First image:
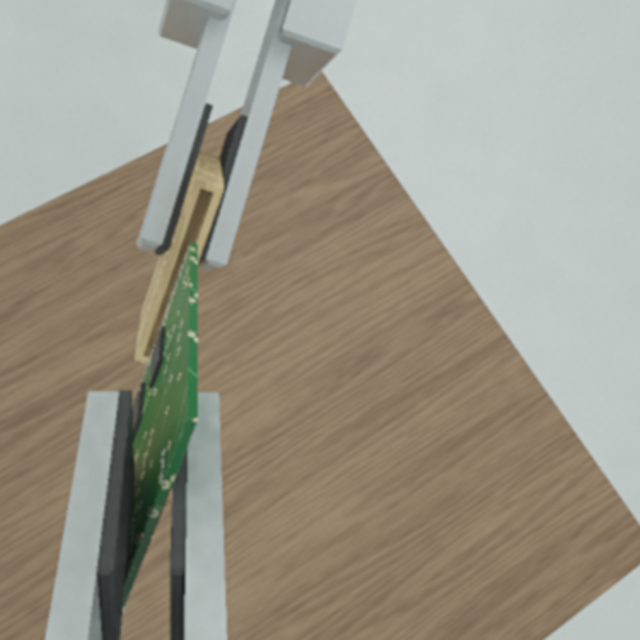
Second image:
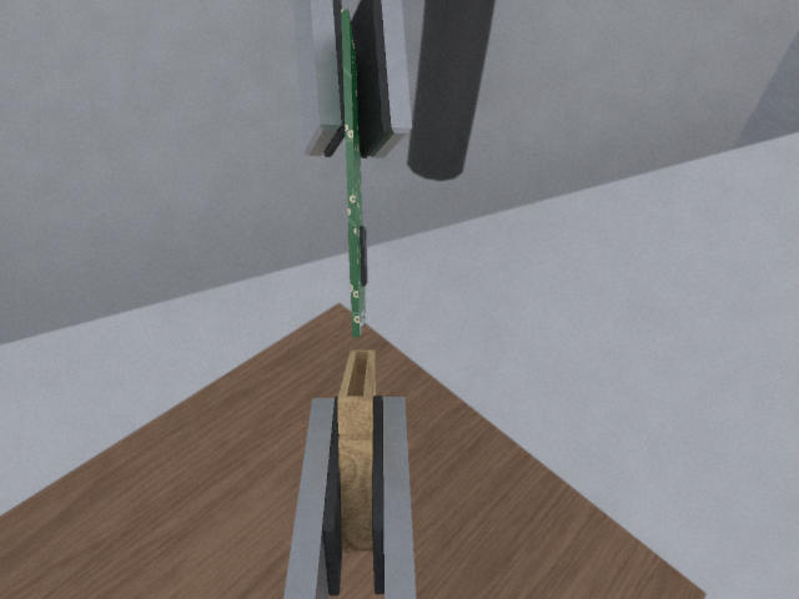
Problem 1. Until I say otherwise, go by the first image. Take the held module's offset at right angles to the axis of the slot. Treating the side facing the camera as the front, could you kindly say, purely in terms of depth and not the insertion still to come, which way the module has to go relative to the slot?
Toward the front
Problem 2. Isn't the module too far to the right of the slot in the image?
No
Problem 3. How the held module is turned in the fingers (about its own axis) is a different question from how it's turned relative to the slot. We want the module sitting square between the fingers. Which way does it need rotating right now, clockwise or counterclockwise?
It needs rotating counterclockwise, by 18°.
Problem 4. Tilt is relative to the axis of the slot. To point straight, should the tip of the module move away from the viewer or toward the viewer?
away
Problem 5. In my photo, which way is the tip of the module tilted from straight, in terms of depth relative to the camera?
Toward the camera
